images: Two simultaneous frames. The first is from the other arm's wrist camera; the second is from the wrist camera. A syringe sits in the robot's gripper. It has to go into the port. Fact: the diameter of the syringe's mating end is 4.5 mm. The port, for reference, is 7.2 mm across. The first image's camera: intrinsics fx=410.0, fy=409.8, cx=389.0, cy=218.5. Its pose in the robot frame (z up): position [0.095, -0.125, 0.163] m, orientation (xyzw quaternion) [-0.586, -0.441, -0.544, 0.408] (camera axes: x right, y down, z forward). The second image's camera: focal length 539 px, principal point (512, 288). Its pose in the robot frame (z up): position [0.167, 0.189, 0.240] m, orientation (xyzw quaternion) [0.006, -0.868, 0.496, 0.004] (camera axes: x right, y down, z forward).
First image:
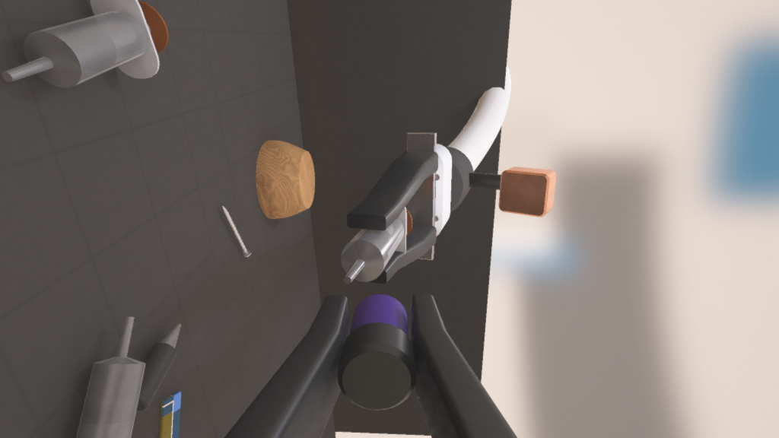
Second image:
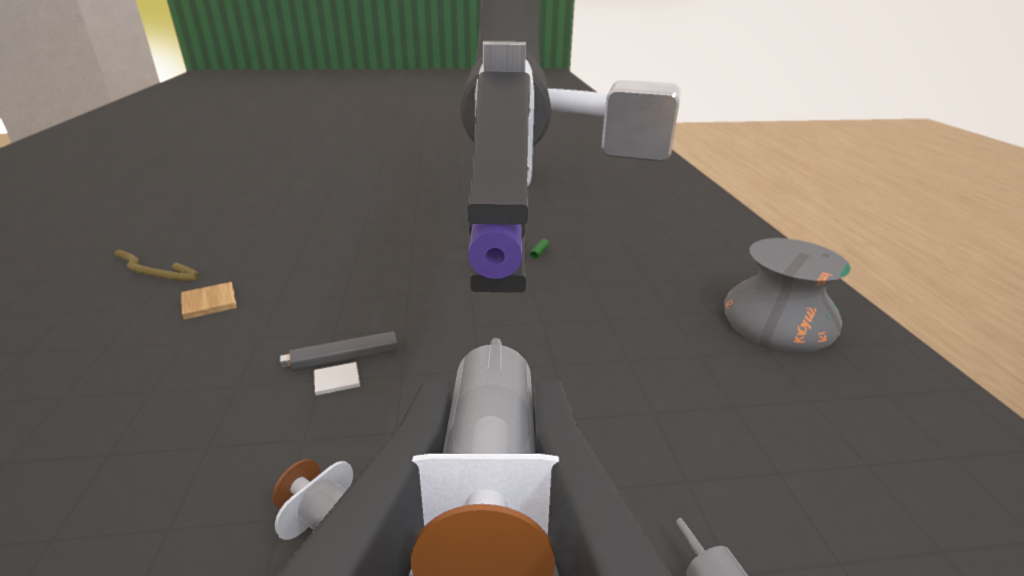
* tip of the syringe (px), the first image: (347, 280)
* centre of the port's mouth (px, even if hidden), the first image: (380, 318)
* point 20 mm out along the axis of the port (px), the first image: (381, 294)
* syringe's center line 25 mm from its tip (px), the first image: (363, 259)
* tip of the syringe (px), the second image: (496, 342)
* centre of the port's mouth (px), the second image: (495, 256)
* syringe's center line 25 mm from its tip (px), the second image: (493, 381)
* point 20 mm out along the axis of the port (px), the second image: (493, 286)
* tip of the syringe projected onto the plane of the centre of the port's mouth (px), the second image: (498, 290)
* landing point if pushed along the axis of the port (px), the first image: (338, 316)
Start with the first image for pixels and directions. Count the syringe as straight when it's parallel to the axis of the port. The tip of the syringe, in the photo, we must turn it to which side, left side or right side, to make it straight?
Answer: right
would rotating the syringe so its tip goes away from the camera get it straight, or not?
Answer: no
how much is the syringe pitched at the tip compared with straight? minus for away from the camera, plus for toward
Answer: -2.5°
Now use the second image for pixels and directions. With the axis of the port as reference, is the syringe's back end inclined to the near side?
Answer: yes
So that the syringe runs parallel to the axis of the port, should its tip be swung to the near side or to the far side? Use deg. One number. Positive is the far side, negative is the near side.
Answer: -12.8
